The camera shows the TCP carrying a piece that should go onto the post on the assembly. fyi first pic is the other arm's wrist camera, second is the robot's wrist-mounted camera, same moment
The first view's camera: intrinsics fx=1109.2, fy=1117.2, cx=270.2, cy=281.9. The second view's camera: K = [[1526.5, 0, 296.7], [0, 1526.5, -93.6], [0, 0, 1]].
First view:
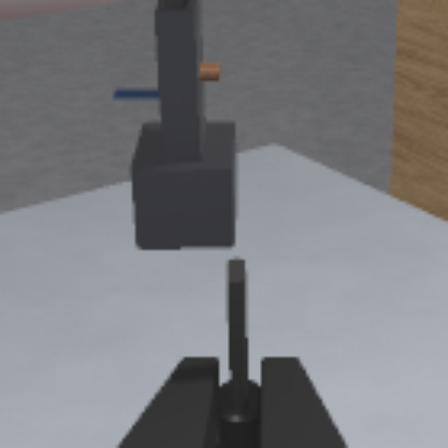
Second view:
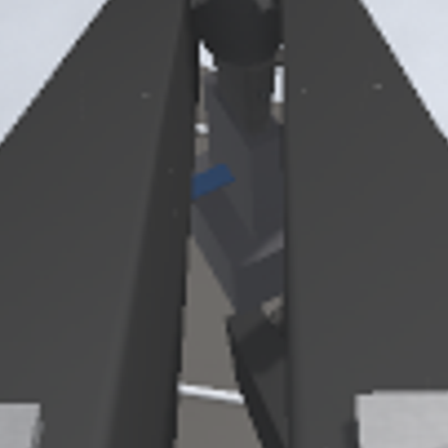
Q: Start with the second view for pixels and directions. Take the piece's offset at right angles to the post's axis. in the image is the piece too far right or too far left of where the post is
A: too far left
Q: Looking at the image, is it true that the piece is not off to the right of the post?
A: Yes
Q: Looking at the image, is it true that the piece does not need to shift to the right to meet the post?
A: No
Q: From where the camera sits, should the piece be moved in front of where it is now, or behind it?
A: behind
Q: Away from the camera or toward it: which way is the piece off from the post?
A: toward
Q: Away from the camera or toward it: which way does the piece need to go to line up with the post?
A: away
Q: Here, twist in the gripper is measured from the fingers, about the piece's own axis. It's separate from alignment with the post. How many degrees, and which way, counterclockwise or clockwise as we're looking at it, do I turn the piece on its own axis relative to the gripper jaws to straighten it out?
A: 27 degrees clockwise
